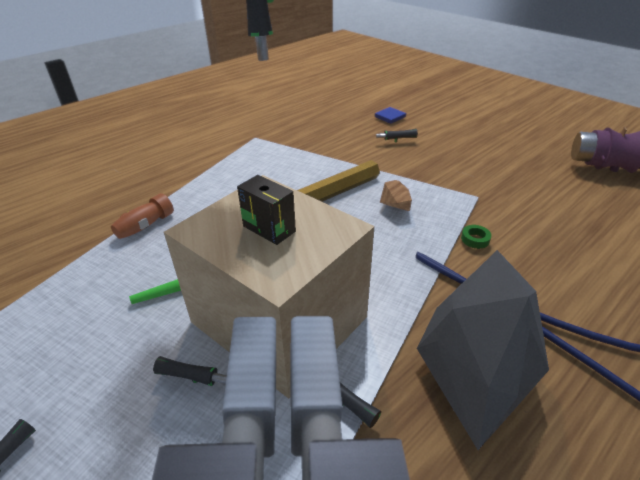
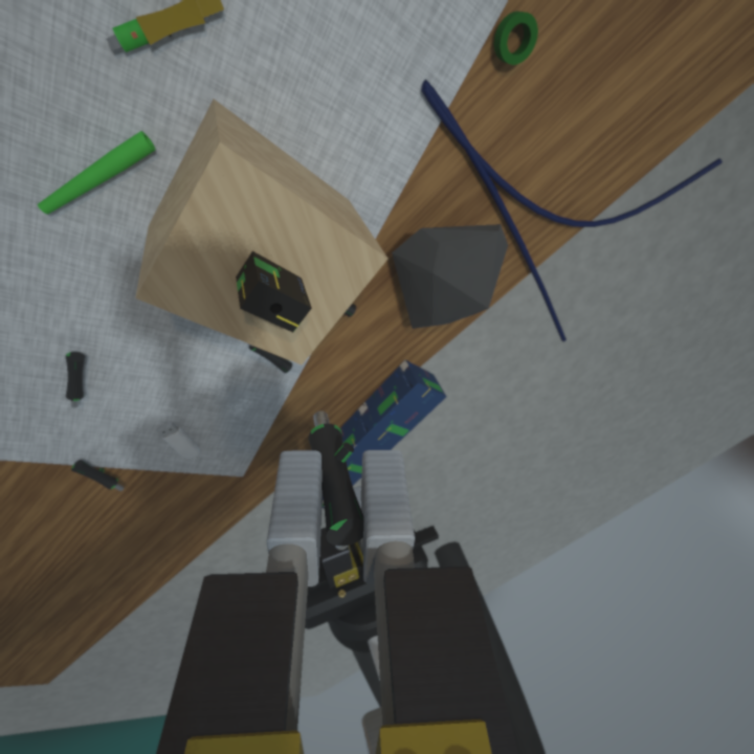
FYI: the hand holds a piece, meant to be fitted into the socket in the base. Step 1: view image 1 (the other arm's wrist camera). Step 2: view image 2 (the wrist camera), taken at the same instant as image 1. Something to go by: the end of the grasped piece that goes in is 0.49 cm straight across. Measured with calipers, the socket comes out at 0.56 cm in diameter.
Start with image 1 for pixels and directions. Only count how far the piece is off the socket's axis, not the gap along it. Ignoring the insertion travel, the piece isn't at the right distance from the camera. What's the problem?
It's too close to the camera.
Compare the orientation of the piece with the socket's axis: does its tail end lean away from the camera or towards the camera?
away
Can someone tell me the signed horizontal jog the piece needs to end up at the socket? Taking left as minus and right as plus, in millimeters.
-6 mm
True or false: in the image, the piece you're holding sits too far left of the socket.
False
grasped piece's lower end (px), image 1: (263, 59)
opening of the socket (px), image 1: (264, 188)
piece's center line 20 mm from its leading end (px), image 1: (257, 9)
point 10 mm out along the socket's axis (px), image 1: (262, 172)
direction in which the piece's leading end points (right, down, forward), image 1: [0.06, 0.85, 0.52]
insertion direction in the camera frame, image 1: [0.01, 0.77, 0.64]
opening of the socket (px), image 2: (276, 308)
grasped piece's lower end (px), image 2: (320, 416)
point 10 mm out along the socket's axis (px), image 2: (279, 321)
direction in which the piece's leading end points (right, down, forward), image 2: [-0.25, -0.56, 0.79]
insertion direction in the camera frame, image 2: [-0.30, -0.66, 0.69]
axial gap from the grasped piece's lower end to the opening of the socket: 68 mm
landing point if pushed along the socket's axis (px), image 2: (289, 307)
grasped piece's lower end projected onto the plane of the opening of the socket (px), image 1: (275, 188)
